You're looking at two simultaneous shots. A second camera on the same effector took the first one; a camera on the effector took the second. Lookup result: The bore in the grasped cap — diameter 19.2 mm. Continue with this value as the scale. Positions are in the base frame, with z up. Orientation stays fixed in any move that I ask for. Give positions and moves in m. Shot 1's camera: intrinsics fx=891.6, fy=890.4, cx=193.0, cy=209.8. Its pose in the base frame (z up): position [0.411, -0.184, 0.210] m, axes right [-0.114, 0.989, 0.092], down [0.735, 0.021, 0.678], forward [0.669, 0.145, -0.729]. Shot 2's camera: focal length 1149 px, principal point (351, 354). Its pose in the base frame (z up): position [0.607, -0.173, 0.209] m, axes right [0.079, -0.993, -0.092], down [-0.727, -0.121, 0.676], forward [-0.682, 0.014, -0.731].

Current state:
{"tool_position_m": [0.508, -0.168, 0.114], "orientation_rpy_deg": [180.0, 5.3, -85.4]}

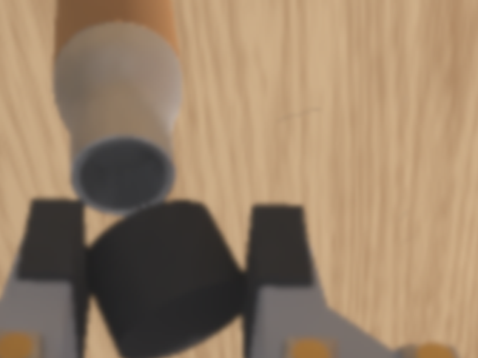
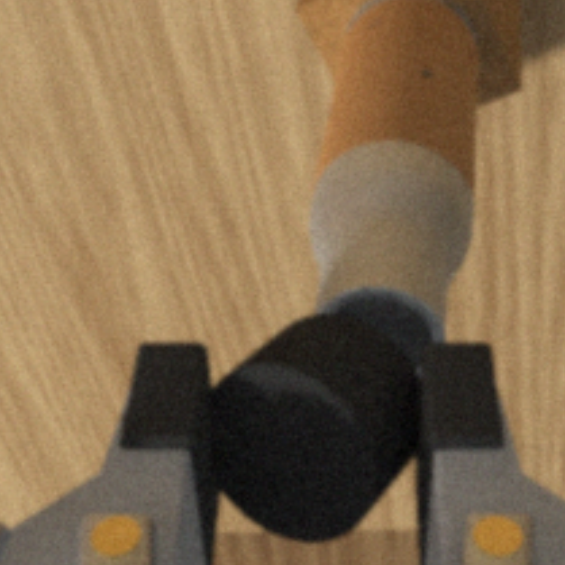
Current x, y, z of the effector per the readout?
[0.508, -0.168, 0.114]
